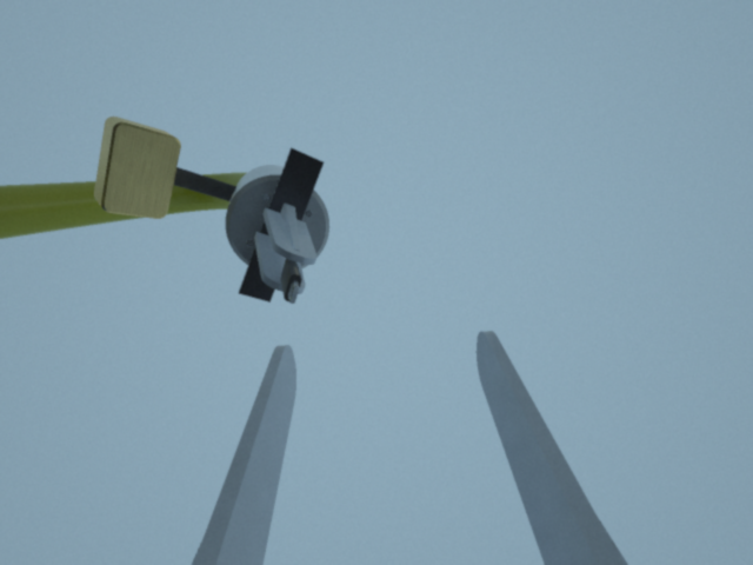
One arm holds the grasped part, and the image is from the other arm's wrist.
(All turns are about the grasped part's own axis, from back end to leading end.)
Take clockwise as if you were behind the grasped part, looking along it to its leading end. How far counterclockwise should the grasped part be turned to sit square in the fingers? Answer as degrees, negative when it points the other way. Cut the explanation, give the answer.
+5
